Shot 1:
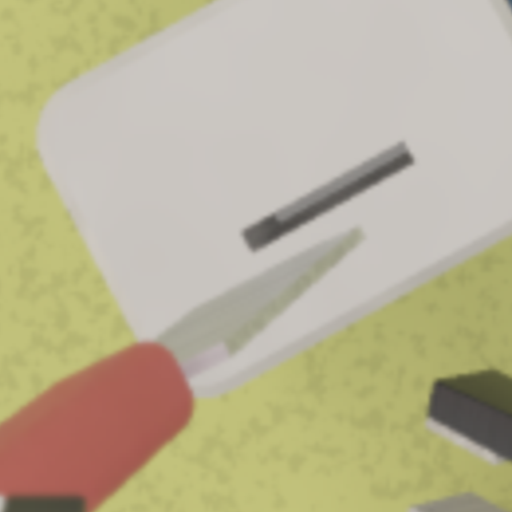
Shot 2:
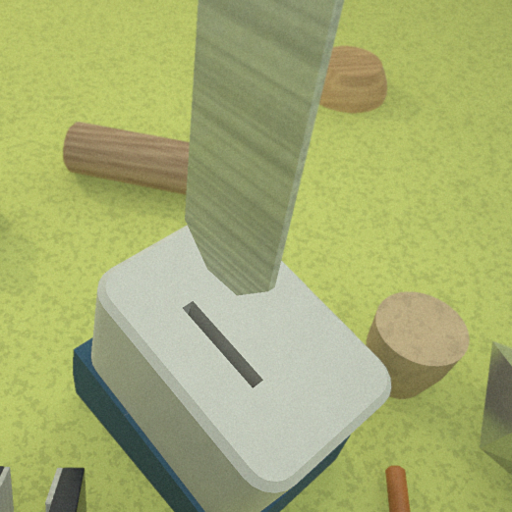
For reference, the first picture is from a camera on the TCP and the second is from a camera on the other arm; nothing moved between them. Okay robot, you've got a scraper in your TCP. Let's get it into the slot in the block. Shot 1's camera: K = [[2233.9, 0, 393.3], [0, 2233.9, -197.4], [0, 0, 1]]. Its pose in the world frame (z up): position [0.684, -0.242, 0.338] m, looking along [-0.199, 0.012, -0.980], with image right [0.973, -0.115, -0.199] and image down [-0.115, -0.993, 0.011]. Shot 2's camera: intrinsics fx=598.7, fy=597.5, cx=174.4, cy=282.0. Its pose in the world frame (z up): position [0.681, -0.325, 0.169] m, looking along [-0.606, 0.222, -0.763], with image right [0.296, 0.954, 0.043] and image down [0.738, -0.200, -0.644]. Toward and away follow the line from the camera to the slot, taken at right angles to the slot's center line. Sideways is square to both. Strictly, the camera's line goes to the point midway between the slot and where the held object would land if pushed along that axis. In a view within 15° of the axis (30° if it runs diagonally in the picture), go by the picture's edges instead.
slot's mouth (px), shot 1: (327, 197)
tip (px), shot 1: (297, 258)
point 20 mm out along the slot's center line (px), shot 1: (315, 213)
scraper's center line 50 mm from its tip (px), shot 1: (159, 371)
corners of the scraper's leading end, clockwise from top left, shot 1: (265, 270), (326, 240), (329, 246), (268, 276)
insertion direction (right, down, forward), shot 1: [0.05, 0.08, 1.00]
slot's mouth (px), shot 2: (221, 343)
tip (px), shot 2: (223, 281)
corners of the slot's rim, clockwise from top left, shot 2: (182, 307), (192, 300), (263, 380), (252, 388)
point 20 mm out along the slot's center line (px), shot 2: (244, 297)
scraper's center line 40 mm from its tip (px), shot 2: (250, 91)
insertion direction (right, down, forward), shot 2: [-0.16, 0.53, 0.83]
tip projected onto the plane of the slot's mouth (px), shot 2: (199, 337)
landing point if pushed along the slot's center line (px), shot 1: (313, 234)
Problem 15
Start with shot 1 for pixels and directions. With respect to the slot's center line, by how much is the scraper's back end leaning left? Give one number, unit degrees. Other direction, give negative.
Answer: 10
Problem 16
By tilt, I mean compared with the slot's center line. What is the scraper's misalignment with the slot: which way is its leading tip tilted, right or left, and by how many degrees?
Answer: Right, 10 degrees
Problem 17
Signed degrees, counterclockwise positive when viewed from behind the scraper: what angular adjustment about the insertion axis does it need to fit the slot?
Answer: +2
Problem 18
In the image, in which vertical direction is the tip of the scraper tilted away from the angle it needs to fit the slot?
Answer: Up
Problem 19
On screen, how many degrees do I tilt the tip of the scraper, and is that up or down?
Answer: 5°, down
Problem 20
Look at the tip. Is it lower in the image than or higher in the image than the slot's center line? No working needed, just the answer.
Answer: lower
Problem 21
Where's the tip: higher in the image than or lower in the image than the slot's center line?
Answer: lower
